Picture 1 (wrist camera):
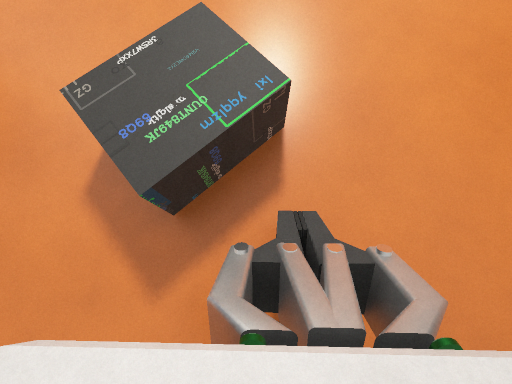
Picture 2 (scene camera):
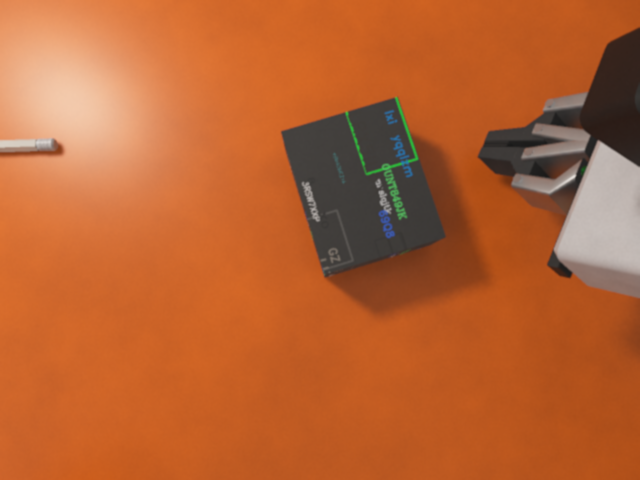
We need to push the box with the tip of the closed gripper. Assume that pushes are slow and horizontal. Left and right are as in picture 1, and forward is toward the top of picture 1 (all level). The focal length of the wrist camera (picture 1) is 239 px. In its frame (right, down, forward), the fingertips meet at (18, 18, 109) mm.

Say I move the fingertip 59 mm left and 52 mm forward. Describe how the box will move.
It slides, and turns clockwise by about 20° (seen from above).

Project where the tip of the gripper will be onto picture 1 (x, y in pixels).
(178, 131)
